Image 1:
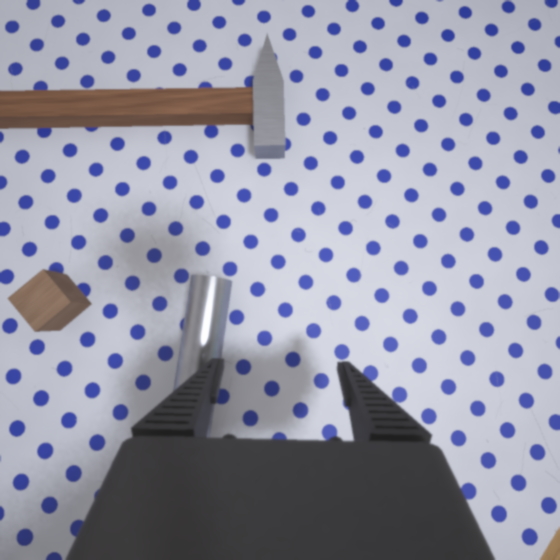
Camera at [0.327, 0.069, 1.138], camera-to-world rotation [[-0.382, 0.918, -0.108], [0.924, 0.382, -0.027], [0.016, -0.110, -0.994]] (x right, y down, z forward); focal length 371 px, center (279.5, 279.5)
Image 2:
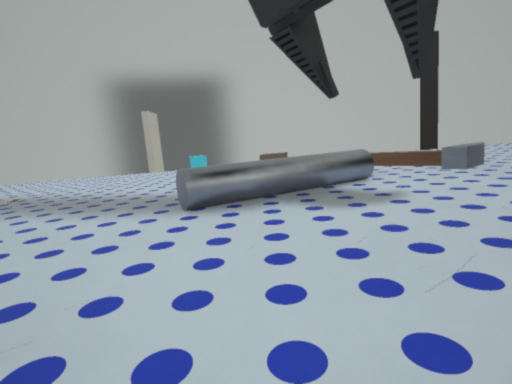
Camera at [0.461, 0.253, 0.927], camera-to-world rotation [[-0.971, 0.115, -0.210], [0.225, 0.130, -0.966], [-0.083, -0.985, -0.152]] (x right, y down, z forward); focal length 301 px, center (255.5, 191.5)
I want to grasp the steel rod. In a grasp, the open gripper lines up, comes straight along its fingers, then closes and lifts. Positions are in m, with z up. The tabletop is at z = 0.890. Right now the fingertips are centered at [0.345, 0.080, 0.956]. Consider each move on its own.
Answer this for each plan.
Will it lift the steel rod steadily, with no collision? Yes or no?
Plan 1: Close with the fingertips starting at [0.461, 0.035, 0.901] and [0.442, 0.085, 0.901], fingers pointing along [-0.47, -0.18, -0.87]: No
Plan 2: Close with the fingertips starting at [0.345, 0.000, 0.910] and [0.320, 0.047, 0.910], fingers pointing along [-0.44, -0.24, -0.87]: No
